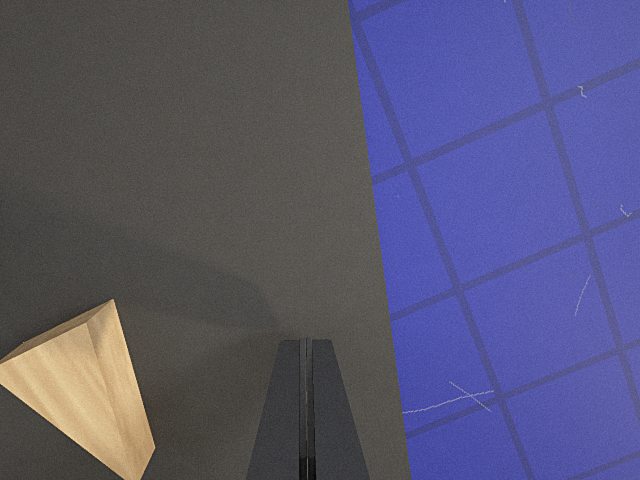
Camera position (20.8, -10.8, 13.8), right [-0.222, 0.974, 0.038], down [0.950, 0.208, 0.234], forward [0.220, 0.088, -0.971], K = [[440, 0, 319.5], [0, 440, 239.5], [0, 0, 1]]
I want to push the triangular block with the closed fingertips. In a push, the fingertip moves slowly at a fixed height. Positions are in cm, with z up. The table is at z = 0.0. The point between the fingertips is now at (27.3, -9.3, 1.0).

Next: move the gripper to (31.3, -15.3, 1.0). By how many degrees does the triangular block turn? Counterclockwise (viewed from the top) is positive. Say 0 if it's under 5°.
-42
